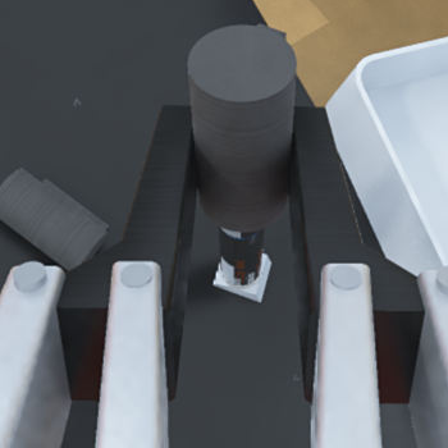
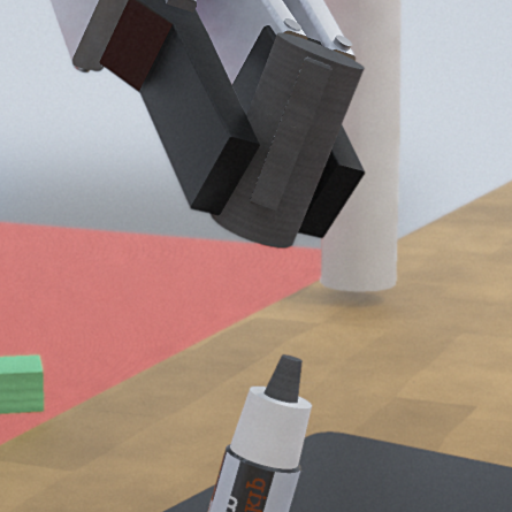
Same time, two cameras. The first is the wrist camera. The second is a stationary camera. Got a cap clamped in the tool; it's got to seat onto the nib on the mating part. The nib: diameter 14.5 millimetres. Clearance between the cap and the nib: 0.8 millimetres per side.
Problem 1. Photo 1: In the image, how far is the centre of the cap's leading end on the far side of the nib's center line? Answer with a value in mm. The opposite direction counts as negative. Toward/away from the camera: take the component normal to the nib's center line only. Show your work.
Photo 1: leading end at (243, 194), nib at (241, 125)
Photo 2: leading end at (251, 229), nib at (292, 358)
Let g be the gap along the axis, d the offset away from photo 1's camera, and s the offset to the right in photo 1
s ≈ 0.5 mm
In photo 1 it looks -15.0 mm out along the axis: 0.49 g + 0.87 d = -15.0
In photo 2 it looks 24.5 mm out along the axis: 0.98 g - 0.16 d - 0.1 s = 24.5
Solving: g = 20.4 mm, d = -28.7 mm
=> -28.7

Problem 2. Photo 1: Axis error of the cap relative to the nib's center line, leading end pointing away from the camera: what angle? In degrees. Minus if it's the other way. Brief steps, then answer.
If it were straight, the cap would be seen about 24° from end-on
It's seen about 35° from end-on
Its tail end leans 35 - 24 = 11° further from the camera, so its leading end points nearer to the camera
=> -11

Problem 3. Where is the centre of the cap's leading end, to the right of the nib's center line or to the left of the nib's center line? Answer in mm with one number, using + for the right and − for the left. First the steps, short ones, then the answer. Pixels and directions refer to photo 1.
Leading end at (243, 194), nib at (241, 125)
Gap along the axis ≈ 20.4 mm
Pushed straight on, it lands at (243, 229)
Its miss has a component of 2.1 px to the right
Scale that way ≈ 3.94 px/mm
Offset = 2.1 / 3.94 = 0.5 mm
=> 0.5
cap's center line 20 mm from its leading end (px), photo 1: (242, 136)
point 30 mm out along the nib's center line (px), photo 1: (241, 61)
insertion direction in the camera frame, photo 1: [-0.01, 0.55, 0.84]
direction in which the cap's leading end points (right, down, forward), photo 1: [0.00, 0.69, 0.72]
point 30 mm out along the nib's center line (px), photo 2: (333, 214)
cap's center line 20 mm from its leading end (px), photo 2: (284, 144)
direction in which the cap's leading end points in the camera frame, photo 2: [-0.36, 0.88, 0.32]
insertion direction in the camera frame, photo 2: [-0.27, 0.95, 0.17]
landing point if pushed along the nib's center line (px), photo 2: (226, 318)
